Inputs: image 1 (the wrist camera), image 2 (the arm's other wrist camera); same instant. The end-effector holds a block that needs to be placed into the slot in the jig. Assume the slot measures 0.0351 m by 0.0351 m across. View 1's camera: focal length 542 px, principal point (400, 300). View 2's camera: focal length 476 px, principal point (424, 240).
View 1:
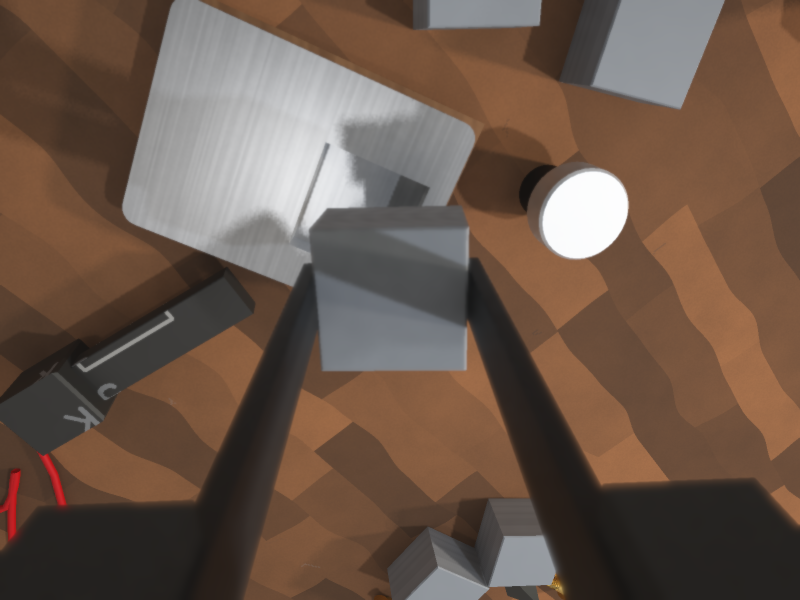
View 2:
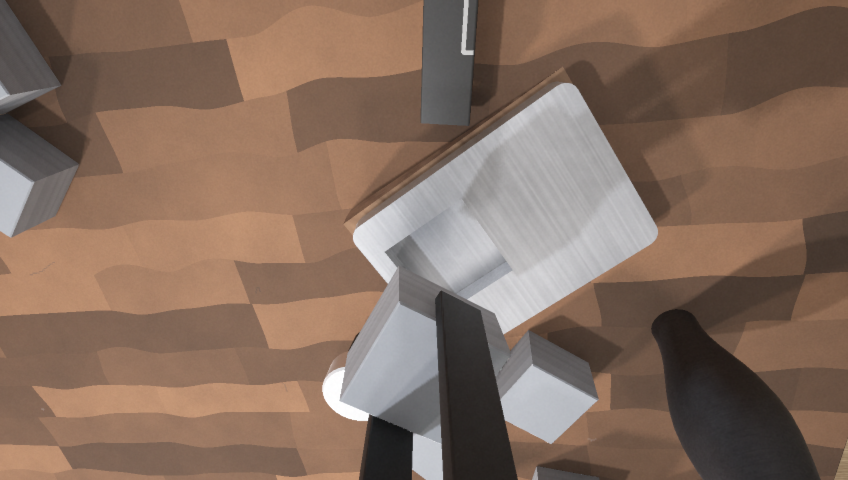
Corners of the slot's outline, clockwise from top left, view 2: (384, 251), (461, 198), (512, 270), (438, 317)
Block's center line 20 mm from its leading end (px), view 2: (424, 370)
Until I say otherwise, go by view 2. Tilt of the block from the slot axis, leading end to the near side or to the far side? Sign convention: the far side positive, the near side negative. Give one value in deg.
1
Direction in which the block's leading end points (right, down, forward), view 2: [-0.05, -0.32, 0.94]
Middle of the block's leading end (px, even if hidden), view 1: (396, 270)
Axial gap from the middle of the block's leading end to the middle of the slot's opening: 38 mm
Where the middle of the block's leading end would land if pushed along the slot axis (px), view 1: (397, 234)
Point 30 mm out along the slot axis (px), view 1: (349, 240)
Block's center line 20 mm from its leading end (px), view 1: (391, 296)
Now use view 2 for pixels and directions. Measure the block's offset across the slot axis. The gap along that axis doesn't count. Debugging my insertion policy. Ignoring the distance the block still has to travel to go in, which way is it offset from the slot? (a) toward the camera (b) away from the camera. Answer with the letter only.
b
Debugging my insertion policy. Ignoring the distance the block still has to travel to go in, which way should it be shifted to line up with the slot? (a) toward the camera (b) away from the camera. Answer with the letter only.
a
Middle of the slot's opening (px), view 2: (449, 261)
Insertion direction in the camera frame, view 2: [-0.02, -0.35, 0.94]
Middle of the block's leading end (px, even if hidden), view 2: (420, 332)
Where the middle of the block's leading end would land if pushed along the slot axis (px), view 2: (419, 280)
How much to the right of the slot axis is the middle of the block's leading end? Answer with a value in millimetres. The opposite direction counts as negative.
-12
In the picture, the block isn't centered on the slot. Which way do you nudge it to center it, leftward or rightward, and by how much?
Rightward, 12 mm
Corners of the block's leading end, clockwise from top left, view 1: (329, 209), (459, 207), (457, 327), (338, 328)
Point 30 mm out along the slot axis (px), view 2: (456, 297)
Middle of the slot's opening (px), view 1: (357, 216)
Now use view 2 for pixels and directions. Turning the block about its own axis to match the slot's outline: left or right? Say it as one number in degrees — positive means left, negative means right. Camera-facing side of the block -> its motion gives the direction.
-25
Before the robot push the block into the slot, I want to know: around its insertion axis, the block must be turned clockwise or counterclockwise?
Clockwise
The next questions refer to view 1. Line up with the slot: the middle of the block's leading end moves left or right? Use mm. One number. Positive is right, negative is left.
-13
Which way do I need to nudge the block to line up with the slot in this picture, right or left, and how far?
Left, 13 mm
